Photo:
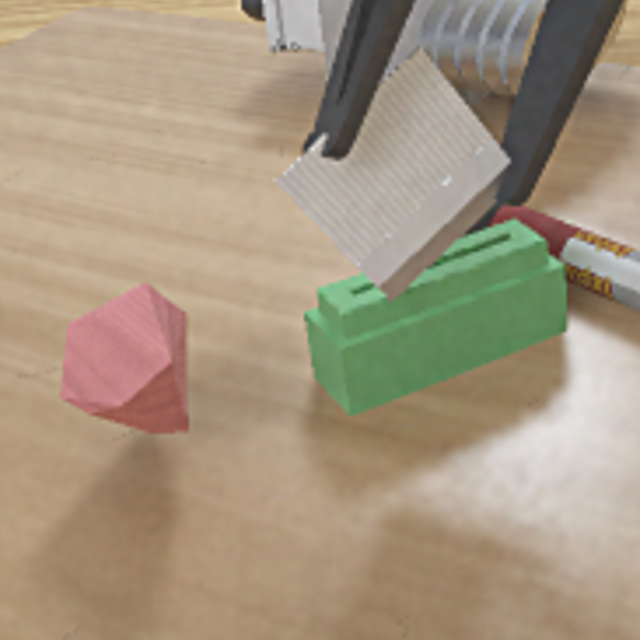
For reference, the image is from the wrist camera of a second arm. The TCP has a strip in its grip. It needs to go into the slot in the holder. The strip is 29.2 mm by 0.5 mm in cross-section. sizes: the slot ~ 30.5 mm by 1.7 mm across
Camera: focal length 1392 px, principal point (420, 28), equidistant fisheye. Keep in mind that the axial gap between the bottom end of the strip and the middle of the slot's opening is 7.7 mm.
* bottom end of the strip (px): (457, 238)
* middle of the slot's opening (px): (433, 263)
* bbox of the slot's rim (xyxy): [349, 233, 513, 294]
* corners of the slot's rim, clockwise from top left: (349, 289), (507, 233), (513, 237), (354, 294)
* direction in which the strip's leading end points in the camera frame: [0.53, 0.67, 0.52]
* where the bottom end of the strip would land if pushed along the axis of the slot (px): (460, 280)
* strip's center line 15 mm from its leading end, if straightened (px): (449, 154)
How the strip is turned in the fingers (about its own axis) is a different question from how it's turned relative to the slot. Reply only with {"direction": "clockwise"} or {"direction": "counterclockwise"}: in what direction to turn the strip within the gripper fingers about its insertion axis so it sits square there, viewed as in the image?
{"direction": "clockwise"}
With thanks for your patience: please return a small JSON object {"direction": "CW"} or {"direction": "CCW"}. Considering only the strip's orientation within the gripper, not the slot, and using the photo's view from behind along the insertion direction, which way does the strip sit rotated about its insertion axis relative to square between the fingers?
{"direction": "CCW"}
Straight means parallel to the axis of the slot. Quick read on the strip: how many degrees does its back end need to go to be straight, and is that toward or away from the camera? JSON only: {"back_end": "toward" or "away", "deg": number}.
{"back_end": "away", "deg": 16}
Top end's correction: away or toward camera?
away
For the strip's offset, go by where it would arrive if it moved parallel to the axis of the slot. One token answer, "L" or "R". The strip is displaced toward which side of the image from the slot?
R
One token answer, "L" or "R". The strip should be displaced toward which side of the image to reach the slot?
L
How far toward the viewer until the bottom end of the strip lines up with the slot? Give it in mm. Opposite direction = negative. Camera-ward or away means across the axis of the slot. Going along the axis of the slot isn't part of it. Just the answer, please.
-6.4
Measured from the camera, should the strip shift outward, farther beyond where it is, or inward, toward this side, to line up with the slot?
Outward
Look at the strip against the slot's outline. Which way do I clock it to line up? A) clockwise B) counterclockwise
B
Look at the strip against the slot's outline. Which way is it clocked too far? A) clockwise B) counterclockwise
A
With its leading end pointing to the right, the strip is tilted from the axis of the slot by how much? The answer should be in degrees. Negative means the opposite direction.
27
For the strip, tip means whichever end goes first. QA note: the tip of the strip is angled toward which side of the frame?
Right
